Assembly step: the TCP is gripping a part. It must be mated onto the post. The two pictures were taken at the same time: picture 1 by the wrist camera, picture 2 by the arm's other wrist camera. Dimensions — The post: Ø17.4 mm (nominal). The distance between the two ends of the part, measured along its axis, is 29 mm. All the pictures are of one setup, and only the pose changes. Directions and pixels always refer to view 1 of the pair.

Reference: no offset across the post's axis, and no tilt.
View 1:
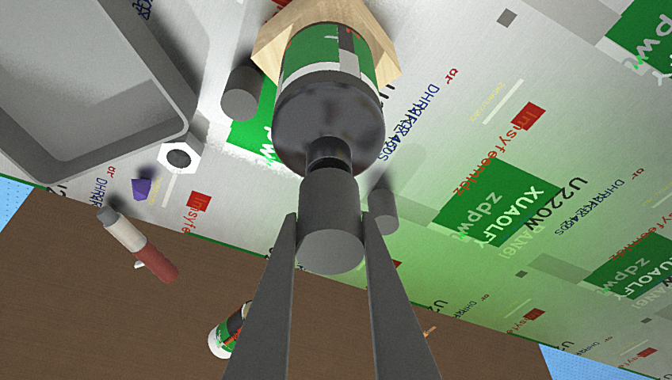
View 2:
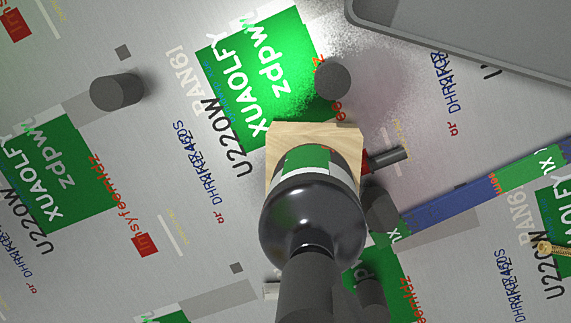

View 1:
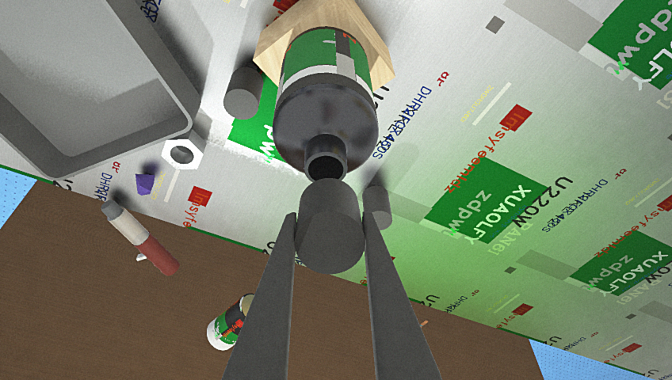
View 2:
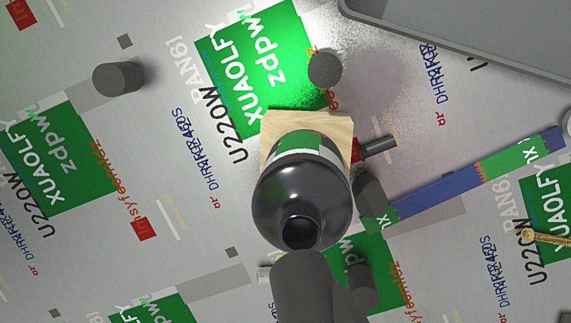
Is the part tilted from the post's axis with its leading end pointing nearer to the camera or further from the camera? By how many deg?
20 deg further
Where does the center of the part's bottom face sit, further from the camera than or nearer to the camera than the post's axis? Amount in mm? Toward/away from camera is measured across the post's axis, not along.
1.7 mm nearer
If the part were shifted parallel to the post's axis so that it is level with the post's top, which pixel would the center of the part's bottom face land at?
(328, 166)
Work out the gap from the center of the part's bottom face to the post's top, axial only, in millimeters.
22.7

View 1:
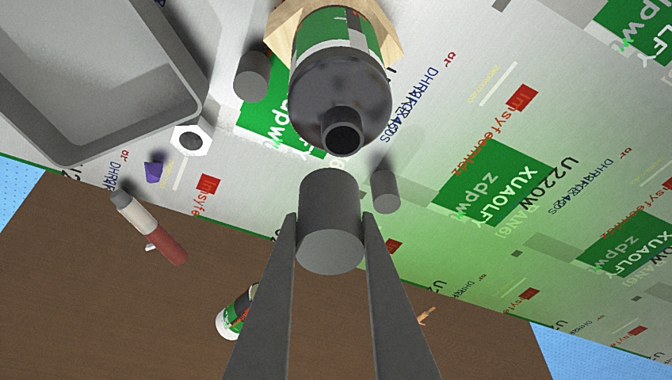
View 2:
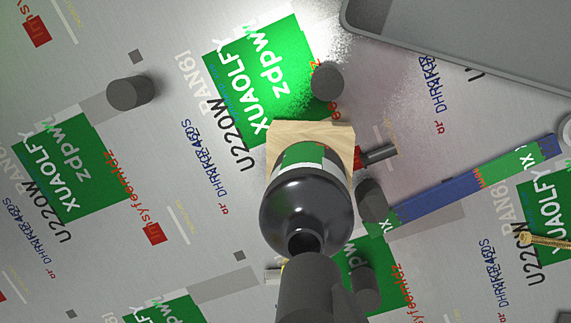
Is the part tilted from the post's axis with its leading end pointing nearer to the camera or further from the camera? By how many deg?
0 deg
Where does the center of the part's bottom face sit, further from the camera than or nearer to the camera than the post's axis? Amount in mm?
0.3 mm further
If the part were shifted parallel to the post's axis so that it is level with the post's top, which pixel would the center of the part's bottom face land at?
(327, 142)
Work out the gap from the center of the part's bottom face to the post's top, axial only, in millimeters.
29.8

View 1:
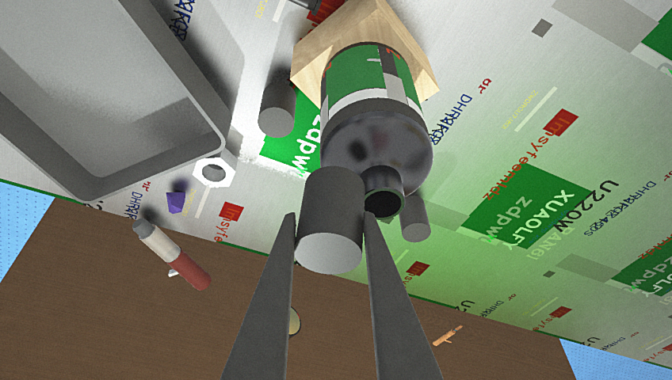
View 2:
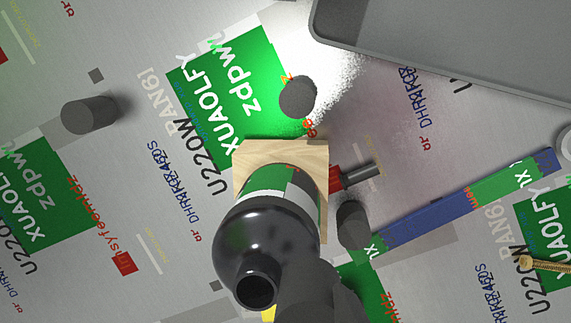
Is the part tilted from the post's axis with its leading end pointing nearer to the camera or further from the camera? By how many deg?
2 deg nearer
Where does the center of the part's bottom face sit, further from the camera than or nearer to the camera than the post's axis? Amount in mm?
13.4 mm nearer
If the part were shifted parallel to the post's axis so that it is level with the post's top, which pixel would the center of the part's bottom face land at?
(334, 182)
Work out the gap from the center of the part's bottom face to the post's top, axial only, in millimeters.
2.9

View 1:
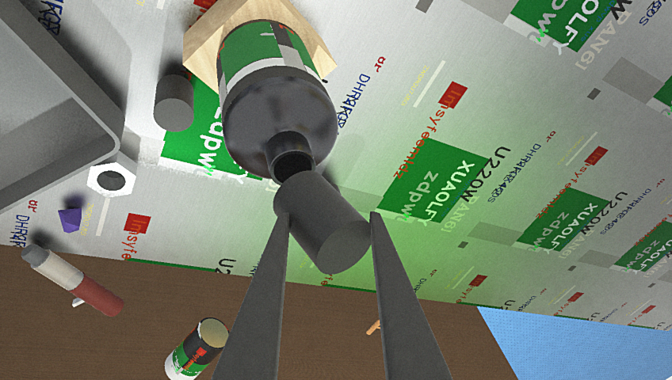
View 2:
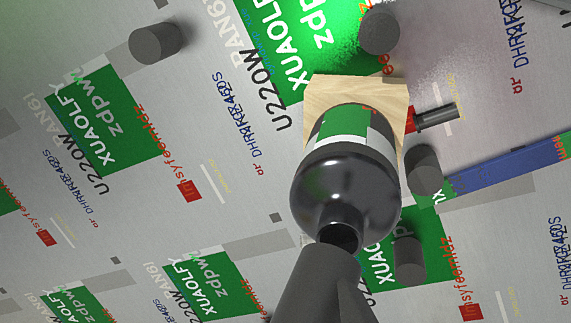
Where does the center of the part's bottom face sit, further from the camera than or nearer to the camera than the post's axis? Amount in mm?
2.1 mm further
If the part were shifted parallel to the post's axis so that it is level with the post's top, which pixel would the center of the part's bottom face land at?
(293, 174)
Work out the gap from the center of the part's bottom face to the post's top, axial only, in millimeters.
12.7
